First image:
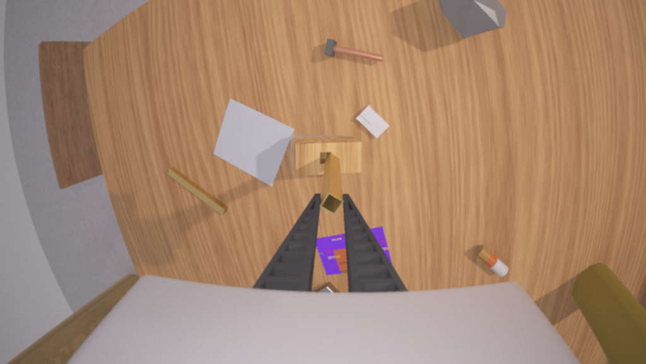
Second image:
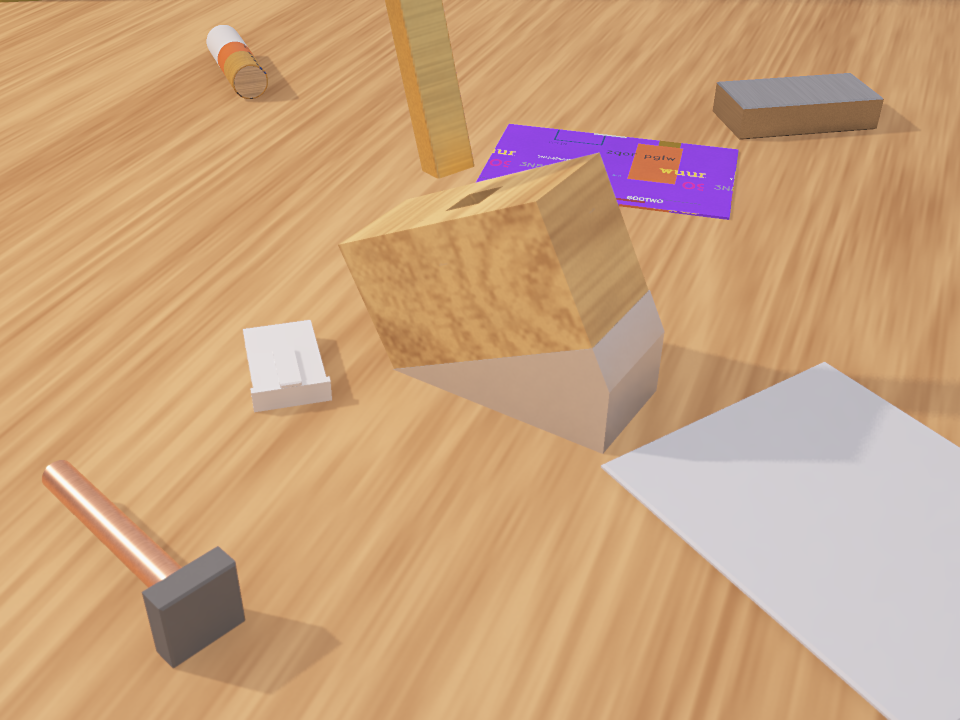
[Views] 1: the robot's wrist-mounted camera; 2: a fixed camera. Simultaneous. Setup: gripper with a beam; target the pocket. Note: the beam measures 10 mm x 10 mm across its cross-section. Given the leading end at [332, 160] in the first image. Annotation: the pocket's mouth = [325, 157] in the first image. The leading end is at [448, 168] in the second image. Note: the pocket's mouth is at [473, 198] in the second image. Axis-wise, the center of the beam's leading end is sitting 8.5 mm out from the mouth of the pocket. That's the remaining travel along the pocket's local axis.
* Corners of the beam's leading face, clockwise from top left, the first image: [330, 152], [339, 158], [334, 167], [324, 162]
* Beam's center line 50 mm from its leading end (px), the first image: [332, 176]
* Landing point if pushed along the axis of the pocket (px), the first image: [330, 158]
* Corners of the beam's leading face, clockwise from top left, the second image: [421, 170], [457, 157], [475, 166], [438, 179]
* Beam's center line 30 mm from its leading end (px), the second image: [422, 42]
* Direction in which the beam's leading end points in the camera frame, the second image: [0.19, 0.86, 0.47]
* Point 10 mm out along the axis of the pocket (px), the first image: [327, 160]
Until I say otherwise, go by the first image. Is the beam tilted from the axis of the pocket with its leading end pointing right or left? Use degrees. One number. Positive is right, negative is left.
13
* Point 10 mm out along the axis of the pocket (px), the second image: [458, 159]
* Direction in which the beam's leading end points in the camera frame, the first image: [0.04, -0.28, 0.96]
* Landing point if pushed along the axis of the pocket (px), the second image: [461, 201]
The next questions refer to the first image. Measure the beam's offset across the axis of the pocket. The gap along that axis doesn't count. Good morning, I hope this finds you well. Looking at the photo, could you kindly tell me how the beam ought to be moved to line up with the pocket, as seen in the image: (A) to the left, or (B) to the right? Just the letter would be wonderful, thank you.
A
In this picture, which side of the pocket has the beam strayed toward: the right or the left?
It has strayed toward the right.
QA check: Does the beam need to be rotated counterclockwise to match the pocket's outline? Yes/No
Yes
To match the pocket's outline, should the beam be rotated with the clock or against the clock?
against
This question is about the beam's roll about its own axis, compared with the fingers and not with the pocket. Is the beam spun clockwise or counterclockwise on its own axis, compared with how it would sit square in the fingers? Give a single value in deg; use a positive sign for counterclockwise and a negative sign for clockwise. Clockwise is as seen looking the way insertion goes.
-30
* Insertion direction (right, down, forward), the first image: [-0.19, -0.28, 0.94]
